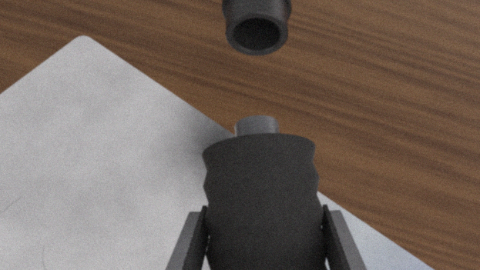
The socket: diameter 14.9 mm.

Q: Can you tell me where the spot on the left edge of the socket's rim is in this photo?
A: x=233, y=36
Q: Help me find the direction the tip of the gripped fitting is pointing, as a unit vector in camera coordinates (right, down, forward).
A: [-0.08, -0.96, 0.28]
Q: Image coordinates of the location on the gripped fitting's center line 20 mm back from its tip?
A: x=261, y=189
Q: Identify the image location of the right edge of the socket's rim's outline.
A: x=279, y=36
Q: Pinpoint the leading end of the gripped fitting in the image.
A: x=256, y=123
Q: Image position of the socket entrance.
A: x=256, y=36
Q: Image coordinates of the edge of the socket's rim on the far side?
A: x=256, y=51
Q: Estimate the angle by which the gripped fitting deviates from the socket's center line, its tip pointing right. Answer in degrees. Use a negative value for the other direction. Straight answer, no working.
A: -4
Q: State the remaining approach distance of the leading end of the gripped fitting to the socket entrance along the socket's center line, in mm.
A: 30.1 mm
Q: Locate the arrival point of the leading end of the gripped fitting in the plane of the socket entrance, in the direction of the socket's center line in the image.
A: x=256, y=43
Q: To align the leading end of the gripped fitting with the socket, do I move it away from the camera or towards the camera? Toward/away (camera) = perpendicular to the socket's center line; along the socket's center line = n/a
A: Towards
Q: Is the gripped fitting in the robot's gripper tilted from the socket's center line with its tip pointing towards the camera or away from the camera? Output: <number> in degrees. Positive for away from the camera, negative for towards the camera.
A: -7
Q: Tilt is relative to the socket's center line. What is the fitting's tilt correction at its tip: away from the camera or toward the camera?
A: The tip needs 7° away from the camera.
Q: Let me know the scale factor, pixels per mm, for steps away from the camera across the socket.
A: 2.2
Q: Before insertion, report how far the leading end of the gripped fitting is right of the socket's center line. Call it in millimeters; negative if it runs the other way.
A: -0.2
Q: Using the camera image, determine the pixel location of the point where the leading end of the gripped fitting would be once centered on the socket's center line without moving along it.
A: x=257, y=118
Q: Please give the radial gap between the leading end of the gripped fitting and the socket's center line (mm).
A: 3.3
